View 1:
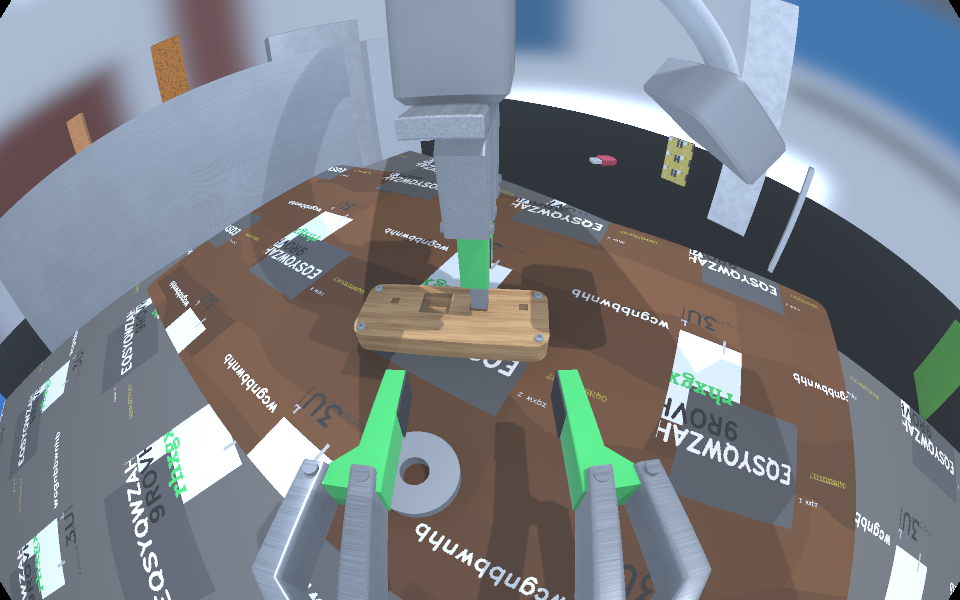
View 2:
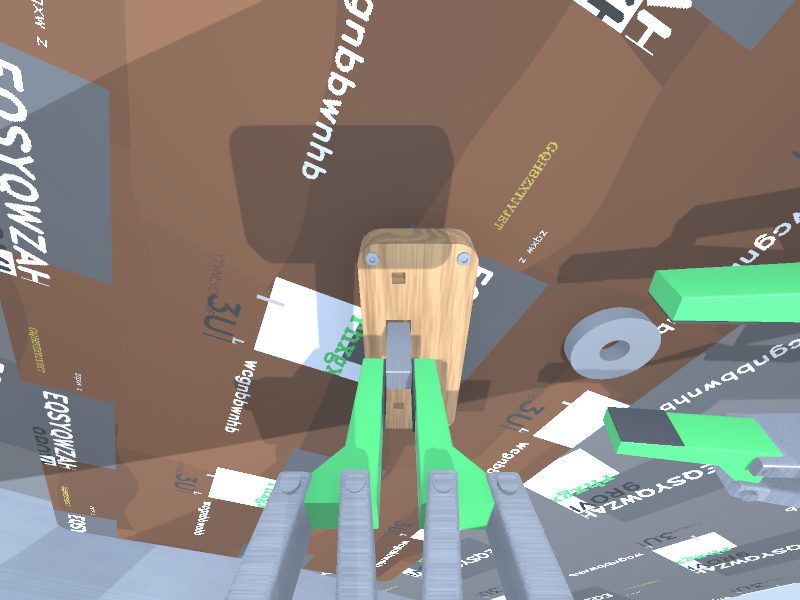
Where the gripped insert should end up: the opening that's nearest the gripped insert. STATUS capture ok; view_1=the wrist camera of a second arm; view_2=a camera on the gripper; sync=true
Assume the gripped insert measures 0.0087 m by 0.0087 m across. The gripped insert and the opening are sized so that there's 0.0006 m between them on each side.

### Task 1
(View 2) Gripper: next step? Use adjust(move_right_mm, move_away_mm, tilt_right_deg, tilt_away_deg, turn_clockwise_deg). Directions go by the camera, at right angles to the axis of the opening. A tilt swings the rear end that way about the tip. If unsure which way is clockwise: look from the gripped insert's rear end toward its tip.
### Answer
adjust(-0.1, 0.5, 0, 1, 0)
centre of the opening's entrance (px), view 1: (479,304)
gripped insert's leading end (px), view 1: (479,303)
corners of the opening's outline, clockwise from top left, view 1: (471,298), (488,299), (487,311), (469,310)
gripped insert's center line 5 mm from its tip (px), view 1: (479,296)
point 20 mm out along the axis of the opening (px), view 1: (478,276)
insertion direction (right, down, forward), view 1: [0.03, 0.74, 0.67]
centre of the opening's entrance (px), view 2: (398,329)
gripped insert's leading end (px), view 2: (398,330)
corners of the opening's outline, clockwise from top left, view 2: (386,319), (411,319), (410,338), (386,338)
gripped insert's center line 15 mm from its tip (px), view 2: (398,357)
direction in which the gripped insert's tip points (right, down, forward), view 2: [0.00, -0.55, 0.83]
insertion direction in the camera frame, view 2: [0.01, -0.56, 0.83]
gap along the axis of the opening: 1.3 mm
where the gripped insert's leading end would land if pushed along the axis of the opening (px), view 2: (398,328)
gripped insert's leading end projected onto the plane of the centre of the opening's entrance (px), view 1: (480,304)

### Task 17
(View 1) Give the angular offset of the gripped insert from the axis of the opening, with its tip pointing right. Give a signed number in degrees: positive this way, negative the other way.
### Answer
-0.6
